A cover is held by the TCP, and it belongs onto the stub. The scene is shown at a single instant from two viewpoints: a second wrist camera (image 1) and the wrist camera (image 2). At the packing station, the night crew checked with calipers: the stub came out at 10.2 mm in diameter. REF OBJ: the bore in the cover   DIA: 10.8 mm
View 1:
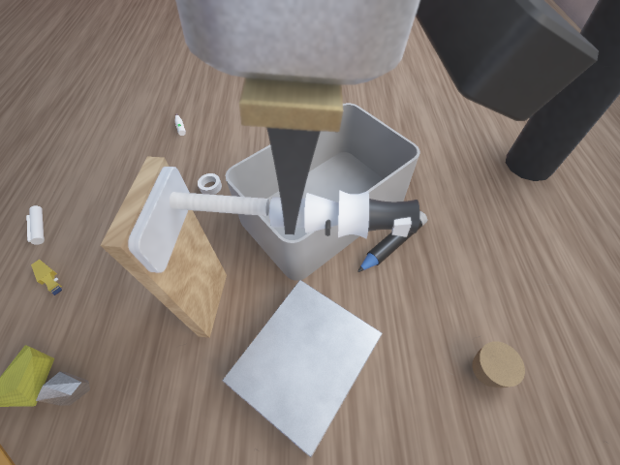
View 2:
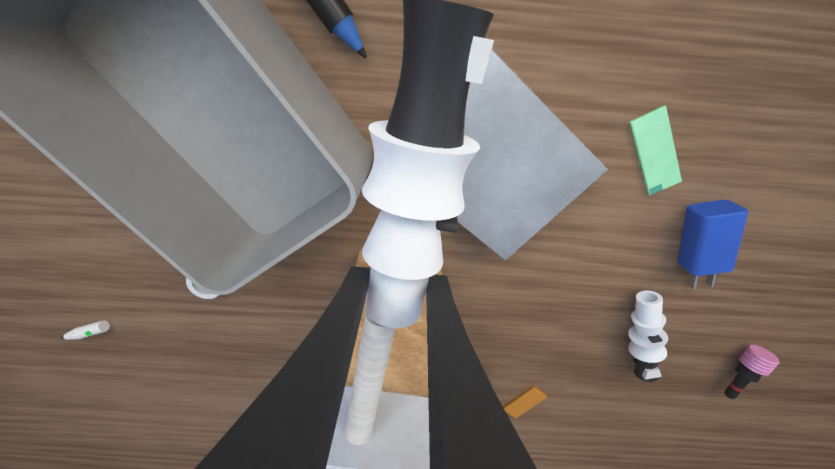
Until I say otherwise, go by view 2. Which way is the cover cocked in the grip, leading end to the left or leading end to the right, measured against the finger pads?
Left

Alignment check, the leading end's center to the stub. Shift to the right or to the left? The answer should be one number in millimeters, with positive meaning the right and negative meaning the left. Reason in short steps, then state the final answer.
Leading end at (393, 308), stub at (381, 315)
Gap along the axis ≈ 3.2 mm
Pushed straight on, it lands at (391, 317)
Its miss has a component of 9.9 px to the right
Scale that way ≈ 3.21 px/mm
Offset = 9.9 / 3.21 = 3.1 mm
Final answer: -3.1

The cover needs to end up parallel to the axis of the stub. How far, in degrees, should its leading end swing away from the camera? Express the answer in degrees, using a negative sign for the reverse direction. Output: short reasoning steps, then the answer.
Leading end at (393, 308)
50 mm back along its center line: (421, 151)
If it were straight, that would be at (427, 150)
The difference has a component of 1.8 px nearer to the camera
At about 0.97 px/mm, that's 1.8 / 0.97 = 1.9 mm
Its back end leans asin(1.9 / 50) = 2° that way, so its leading end points further from the camera
Final answer: -2

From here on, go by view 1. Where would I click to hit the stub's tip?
(267, 207)

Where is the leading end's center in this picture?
(272, 212)

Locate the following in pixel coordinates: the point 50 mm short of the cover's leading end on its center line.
(360, 214)

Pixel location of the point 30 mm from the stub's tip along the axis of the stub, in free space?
(319, 211)

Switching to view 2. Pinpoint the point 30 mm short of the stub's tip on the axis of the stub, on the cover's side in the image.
(398, 230)

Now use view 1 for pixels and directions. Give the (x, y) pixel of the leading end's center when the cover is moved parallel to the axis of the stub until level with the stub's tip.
(266, 211)
